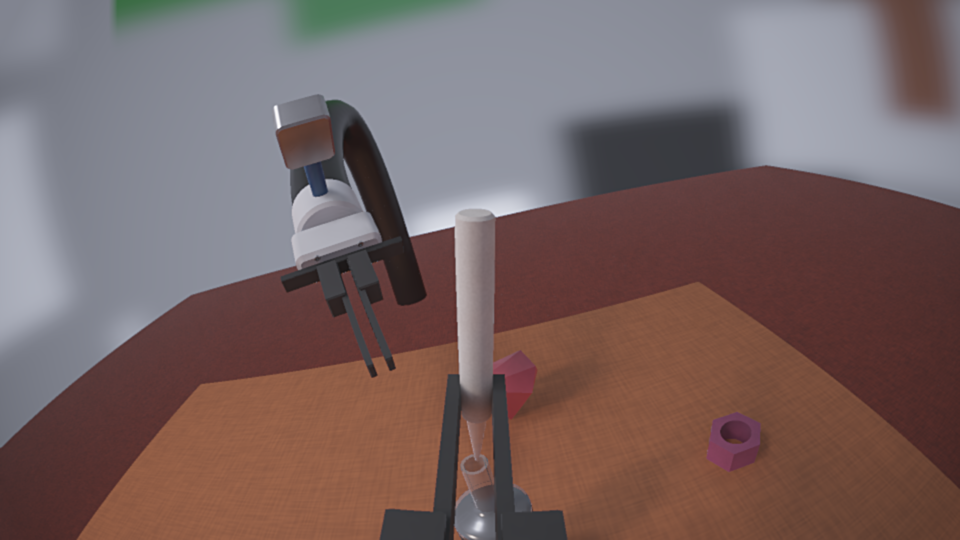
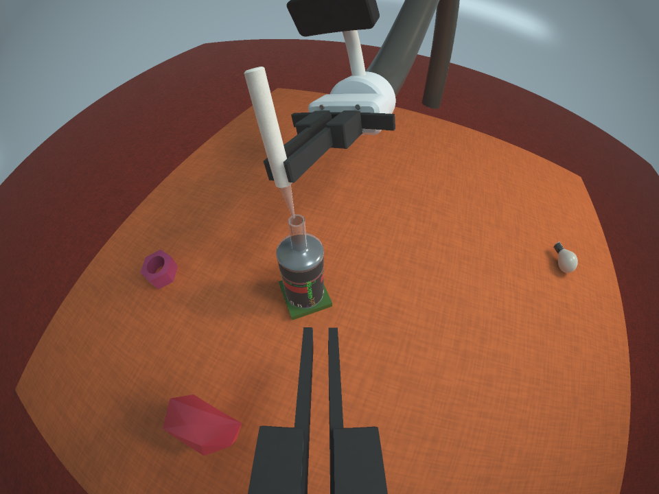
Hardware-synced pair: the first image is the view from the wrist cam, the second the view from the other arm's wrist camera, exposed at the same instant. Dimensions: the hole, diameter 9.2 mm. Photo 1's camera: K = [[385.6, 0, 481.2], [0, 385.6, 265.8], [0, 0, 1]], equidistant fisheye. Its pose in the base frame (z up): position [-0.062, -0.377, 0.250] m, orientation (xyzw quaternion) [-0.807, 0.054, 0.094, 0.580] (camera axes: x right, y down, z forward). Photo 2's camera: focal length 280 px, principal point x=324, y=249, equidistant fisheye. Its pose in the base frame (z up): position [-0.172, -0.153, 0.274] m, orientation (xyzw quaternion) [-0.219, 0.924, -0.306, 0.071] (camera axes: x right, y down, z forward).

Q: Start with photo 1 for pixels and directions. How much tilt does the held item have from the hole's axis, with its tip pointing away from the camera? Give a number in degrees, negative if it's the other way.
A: +8
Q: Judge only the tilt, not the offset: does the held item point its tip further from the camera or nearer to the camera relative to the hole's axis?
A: further
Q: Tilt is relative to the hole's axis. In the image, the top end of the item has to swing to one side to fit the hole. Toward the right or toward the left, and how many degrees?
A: Toward the left, 11°
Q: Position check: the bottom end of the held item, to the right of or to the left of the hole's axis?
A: right
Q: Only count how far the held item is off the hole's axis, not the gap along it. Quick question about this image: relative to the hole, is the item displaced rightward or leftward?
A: It's displaced rightward.
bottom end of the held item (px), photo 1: x=477, y=459
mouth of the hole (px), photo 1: x=474, y=463
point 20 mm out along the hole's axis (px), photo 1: x=462, y=431
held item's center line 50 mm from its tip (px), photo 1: x=476, y=368
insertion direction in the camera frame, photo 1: [0.21, 0.93, 0.31]
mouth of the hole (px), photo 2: x=296, y=220
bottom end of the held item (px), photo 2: x=293, y=217
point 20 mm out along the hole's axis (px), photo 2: x=294, y=199
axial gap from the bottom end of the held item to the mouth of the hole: 2.1 mm
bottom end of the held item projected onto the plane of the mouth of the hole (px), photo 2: x=294, y=219
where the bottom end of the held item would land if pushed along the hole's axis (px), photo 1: x=478, y=463
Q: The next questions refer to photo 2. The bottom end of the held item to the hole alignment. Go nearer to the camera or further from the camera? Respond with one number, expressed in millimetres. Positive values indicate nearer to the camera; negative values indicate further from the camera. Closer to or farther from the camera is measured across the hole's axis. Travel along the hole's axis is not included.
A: +0.8
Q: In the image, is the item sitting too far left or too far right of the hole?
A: Left
